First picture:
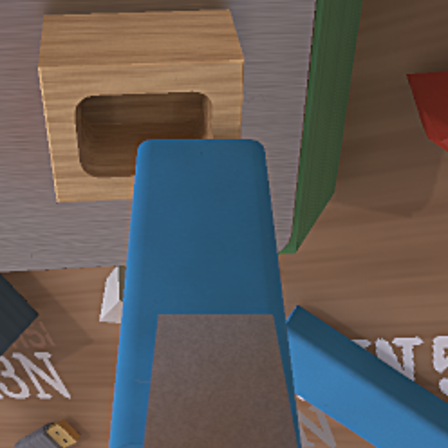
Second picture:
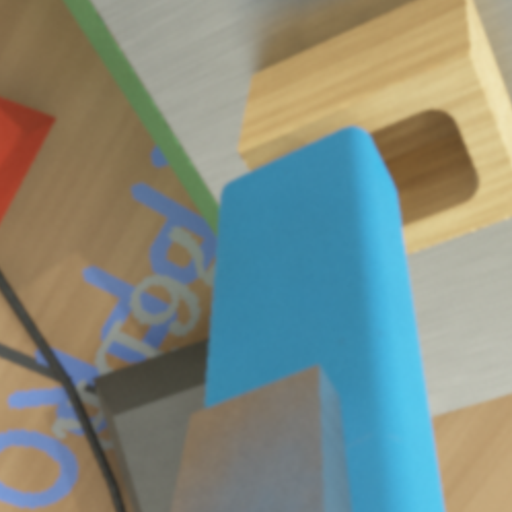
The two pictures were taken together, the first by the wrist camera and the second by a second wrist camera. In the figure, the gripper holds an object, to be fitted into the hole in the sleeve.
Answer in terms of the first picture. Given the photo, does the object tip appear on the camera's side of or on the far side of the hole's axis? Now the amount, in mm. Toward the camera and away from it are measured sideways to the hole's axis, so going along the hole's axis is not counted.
Far side, 7 mm
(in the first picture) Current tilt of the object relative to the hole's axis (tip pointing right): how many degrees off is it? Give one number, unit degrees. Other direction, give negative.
+5
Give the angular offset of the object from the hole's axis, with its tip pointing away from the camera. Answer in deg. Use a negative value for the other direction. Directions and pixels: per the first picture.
+1
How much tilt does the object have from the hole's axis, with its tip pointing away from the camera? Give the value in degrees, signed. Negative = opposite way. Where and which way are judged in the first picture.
+1
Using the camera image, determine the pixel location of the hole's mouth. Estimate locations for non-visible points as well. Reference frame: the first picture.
[145, 136]
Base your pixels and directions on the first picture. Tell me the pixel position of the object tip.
[201, 175]
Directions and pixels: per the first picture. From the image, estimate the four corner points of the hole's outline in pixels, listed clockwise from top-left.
[72, 96], [213, 90], [212, 172], [81, 178]
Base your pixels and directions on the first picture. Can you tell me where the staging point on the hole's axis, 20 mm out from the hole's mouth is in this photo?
[150, 193]
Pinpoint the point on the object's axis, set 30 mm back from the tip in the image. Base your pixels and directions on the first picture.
[202, 271]
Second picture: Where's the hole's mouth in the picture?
[386, 181]
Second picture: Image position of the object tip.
[308, 196]
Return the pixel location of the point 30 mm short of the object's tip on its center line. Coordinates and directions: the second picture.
[313, 320]
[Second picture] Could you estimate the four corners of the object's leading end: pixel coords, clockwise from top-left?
[213, 188], [361, 119], [402, 204], [261, 265]
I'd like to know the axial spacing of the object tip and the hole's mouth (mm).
6 mm
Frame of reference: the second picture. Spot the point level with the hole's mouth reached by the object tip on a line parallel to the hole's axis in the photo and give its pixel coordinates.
[310, 176]
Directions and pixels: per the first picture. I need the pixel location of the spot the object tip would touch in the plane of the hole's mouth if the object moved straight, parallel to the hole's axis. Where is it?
[198, 160]
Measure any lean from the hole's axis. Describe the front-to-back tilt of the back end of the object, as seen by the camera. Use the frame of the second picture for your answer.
Leaning toward the camera
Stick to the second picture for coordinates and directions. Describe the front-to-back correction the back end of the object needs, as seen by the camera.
Leaning away from the camera
